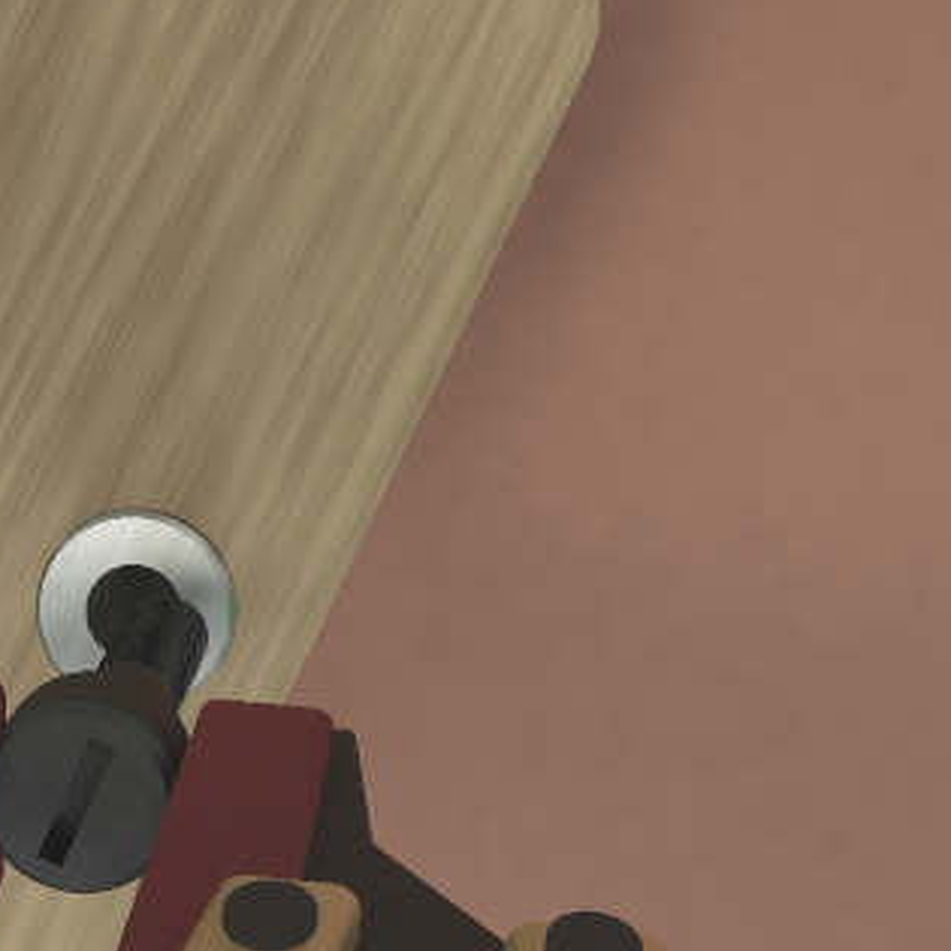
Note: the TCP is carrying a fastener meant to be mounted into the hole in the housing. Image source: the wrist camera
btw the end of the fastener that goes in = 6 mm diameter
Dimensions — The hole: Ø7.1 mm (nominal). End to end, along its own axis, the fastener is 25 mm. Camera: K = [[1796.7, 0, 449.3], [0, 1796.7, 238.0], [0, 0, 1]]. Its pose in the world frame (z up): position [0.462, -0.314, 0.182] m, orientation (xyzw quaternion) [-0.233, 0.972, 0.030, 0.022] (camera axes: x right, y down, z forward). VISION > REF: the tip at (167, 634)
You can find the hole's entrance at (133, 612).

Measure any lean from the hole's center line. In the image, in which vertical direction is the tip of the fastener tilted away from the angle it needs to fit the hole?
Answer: Up
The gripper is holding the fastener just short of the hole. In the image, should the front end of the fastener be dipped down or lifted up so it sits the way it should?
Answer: down
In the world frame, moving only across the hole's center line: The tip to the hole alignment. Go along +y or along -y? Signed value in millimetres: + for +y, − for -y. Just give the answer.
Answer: 1.5
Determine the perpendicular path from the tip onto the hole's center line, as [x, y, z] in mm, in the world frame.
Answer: [3.3, 1.5, 0.0]
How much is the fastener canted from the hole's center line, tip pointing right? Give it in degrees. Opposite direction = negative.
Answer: -1
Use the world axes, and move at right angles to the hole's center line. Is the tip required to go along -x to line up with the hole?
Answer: no
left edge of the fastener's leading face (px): (126, 634)
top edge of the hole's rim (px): (133, 564)
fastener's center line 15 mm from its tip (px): (119, 724)
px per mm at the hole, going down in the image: 13.7
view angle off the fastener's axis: 24 degrees
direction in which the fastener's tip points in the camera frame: [0.04, -0.15, 0.99]
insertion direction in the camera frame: [0.06, -0.05, 1.00]
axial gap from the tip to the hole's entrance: 5.2 mm
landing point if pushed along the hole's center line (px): (183, 615)
